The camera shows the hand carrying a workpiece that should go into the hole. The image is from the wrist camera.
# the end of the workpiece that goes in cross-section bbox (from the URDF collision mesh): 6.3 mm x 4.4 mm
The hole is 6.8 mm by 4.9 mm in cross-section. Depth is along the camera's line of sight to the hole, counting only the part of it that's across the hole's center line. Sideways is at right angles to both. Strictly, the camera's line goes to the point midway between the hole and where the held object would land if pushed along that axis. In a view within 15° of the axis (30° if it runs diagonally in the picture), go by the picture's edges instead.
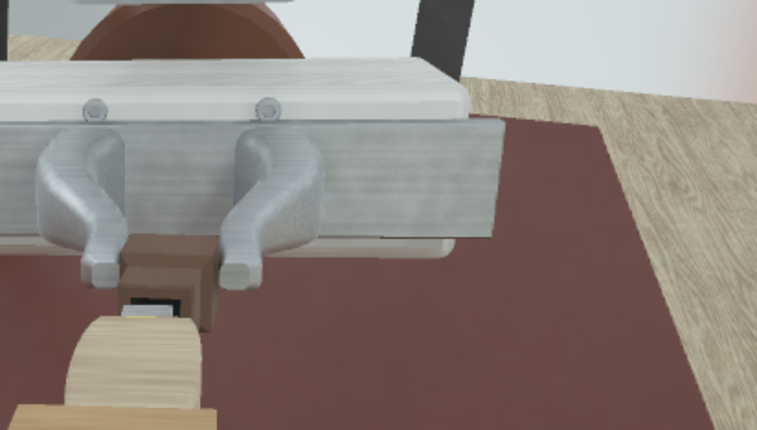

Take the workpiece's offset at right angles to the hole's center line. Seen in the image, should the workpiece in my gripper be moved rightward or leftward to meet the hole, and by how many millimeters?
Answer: Rightward, 0.6 mm
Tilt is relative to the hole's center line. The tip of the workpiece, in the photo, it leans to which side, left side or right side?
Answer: left
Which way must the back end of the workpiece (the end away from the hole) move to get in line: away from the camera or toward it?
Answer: Away from the camera
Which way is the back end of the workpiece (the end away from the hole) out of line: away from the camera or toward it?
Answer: Toward it
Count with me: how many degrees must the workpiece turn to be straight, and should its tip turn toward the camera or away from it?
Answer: 2 degrees, toward the camera.
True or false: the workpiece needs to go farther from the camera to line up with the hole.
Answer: True
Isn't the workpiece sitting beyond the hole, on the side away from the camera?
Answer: No
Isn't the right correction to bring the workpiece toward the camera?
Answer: No
